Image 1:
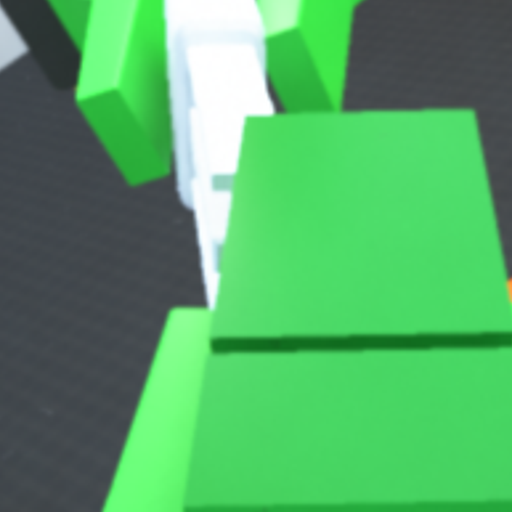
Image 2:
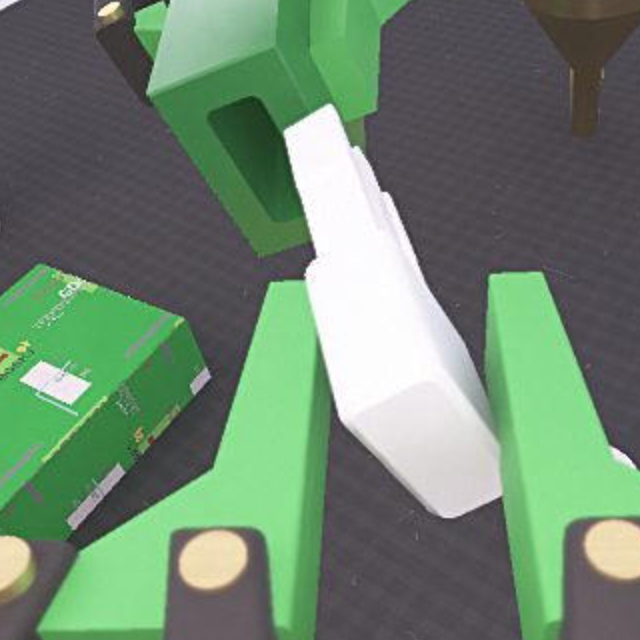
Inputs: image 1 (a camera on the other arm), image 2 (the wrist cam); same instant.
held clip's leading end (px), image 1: x=250, y=256
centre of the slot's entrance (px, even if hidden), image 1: x=361, y=270
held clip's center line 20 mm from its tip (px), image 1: x=229, y=159
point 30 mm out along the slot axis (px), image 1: x=358, y=119
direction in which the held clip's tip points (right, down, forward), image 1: [0.19, 0.63, -0.76]
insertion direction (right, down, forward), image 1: [0.01, 0.65, -0.76]
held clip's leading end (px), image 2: x=340, y=167
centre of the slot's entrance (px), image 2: x=266, y=164
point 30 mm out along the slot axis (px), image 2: x=255, y=318
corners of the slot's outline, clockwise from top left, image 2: x=202, y=114, x=257, y=92, x=324, y=209, x=274, y=226
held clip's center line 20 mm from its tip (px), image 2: x=372, y=259
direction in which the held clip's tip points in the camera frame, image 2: [-0.22, -0.69, 0.69]
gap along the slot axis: 4.8 mm
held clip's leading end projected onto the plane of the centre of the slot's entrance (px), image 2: x=340, y=147
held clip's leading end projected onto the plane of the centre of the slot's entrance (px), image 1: x=246, y=285
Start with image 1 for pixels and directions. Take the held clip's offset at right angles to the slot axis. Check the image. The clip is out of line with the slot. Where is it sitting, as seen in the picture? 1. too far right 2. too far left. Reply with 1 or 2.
2
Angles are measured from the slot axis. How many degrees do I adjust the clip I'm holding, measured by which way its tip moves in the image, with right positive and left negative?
-10°
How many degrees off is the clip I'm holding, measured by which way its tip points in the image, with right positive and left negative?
10°
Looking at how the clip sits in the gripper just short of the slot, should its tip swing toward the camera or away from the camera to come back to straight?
Its tip should swing 2° away from the camera.
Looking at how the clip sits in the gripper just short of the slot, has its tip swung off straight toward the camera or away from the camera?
Its tip has swung 2° toward the camera.
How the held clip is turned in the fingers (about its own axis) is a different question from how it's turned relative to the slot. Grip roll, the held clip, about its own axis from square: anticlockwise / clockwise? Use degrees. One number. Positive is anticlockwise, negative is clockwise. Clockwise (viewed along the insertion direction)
24
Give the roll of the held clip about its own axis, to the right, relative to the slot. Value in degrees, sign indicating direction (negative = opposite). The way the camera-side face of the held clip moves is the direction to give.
5
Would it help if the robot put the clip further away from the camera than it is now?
No
